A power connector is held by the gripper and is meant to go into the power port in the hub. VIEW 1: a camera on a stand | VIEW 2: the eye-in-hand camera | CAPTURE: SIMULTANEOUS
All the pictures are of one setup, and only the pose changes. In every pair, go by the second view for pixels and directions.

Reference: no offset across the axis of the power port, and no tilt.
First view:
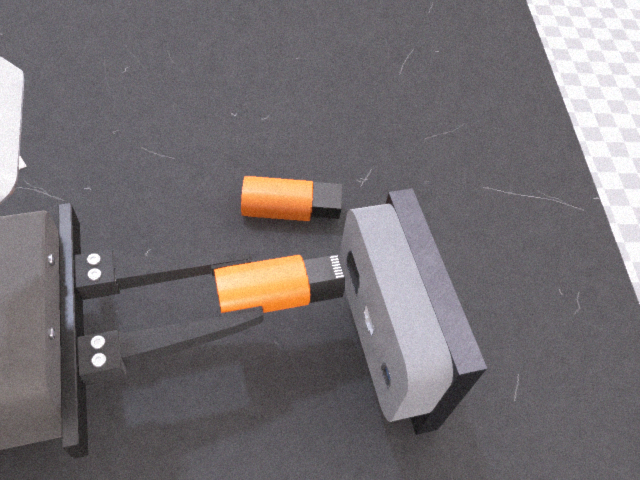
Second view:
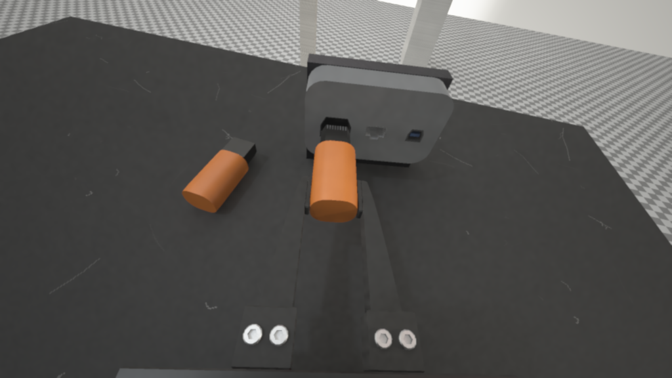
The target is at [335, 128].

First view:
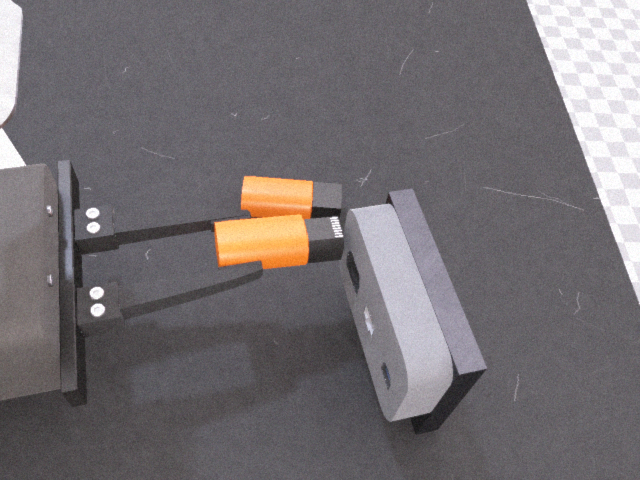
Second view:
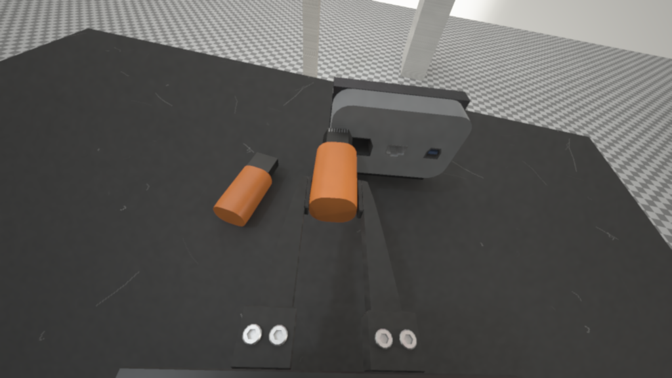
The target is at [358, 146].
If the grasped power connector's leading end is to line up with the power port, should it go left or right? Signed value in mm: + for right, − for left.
13.3

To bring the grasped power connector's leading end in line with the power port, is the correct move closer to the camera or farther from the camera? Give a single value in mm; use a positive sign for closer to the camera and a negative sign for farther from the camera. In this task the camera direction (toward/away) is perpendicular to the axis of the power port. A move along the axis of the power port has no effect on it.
-11.6

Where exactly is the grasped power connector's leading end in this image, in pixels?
[337, 137]

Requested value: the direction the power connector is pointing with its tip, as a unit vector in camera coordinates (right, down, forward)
[0.05, -0.75, 0.66]

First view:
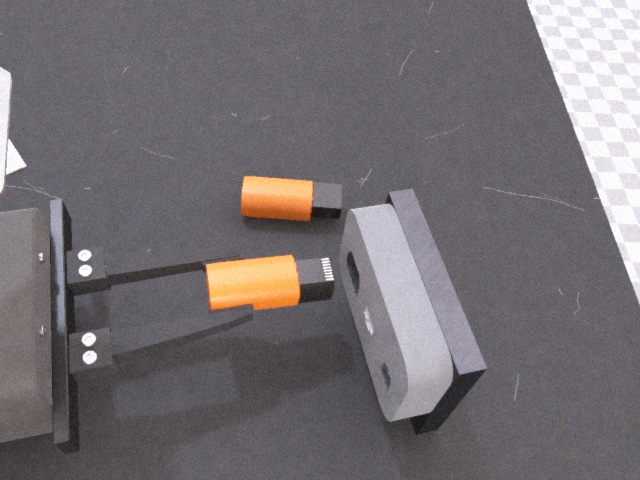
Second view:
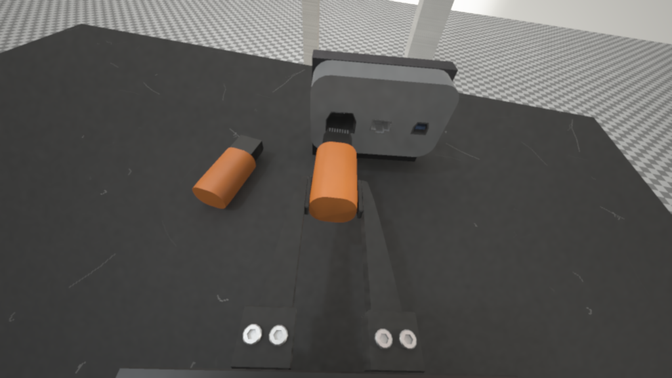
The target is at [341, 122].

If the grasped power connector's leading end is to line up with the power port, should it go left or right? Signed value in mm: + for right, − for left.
2.1

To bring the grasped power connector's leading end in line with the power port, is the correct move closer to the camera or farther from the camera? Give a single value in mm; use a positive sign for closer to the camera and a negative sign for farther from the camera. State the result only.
3.8

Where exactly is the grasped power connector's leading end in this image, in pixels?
[337, 138]

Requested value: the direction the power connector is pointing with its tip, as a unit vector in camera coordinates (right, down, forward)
[0.04, -0.74, 0.67]

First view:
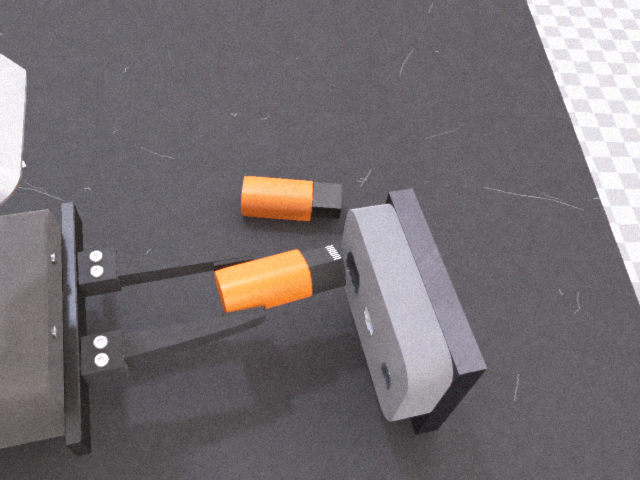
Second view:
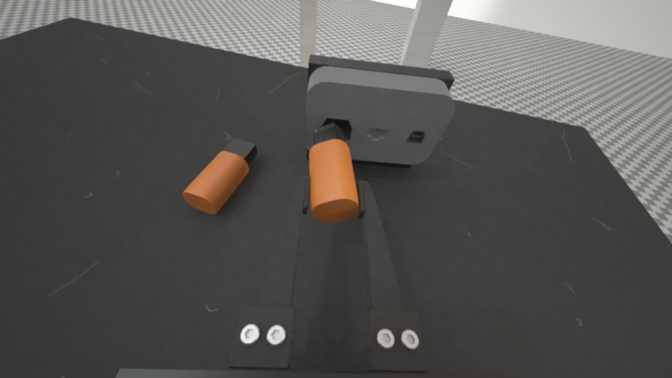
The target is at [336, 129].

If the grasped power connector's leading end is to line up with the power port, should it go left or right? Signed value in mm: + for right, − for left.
5.6

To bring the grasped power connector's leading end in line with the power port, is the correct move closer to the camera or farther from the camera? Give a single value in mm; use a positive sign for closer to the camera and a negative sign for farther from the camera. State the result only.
-0.3

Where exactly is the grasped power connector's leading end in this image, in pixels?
[327, 134]

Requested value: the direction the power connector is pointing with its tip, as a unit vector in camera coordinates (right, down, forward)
[-0.09, -0.79, 0.61]

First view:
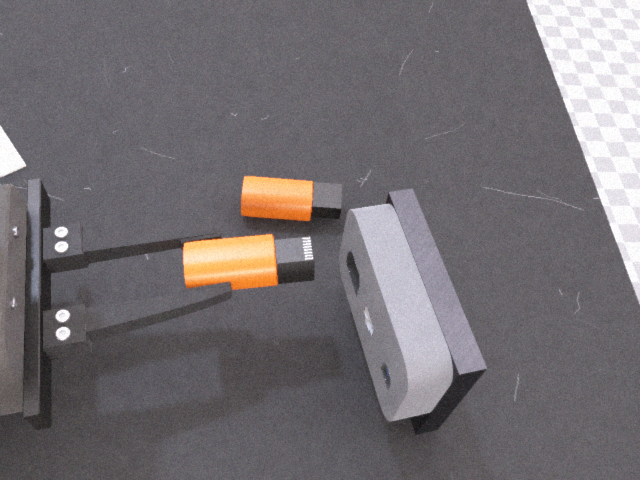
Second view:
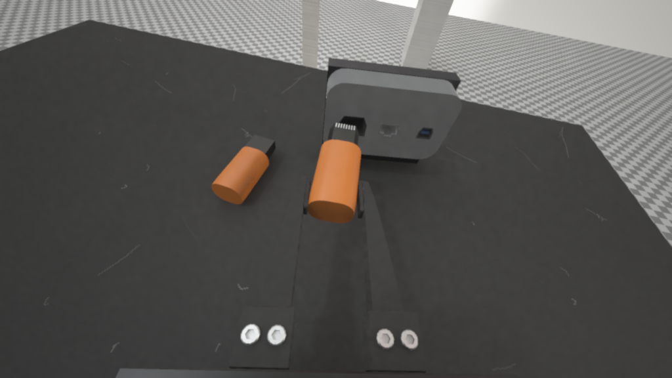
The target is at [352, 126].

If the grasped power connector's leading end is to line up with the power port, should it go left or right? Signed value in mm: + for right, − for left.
5.5

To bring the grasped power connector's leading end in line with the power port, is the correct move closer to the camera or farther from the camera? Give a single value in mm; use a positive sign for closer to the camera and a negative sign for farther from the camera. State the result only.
-9.3

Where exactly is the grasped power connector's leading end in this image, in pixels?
[344, 133]

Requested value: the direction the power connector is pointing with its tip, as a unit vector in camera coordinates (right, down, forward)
[0.13, -0.80, 0.58]

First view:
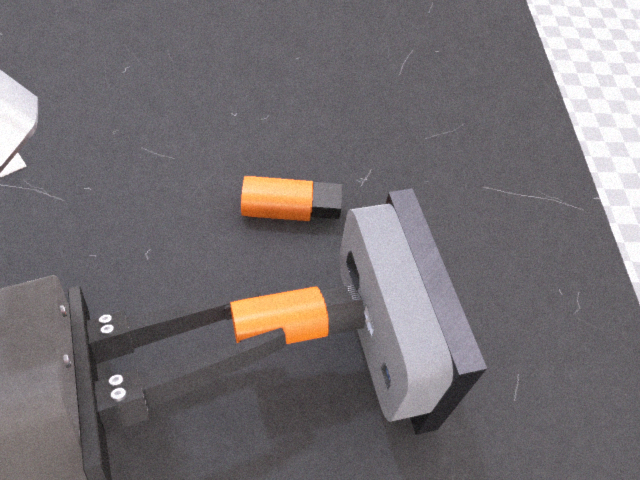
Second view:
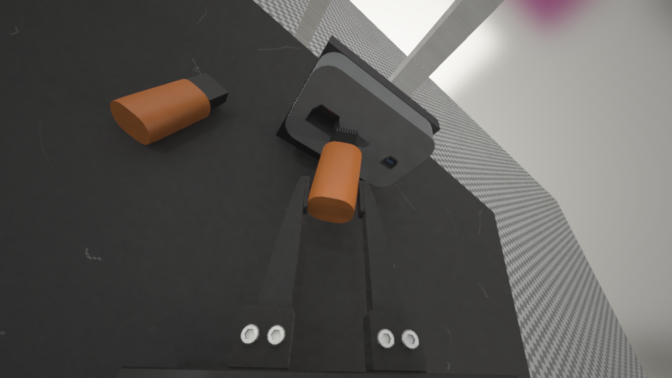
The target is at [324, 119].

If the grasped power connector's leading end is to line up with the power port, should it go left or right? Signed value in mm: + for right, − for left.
-15.3

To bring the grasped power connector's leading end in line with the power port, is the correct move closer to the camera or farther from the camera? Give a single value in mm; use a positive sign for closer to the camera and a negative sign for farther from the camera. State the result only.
7.3

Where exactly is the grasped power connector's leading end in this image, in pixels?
[345, 138]

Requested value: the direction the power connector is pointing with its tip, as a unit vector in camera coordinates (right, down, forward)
[0.15, -0.74, 0.65]
